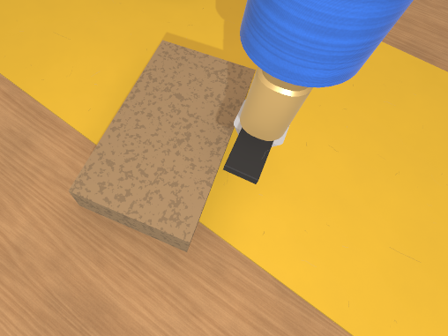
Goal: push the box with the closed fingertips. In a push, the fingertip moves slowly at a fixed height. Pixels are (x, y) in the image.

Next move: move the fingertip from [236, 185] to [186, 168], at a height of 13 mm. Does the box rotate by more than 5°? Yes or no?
Yes
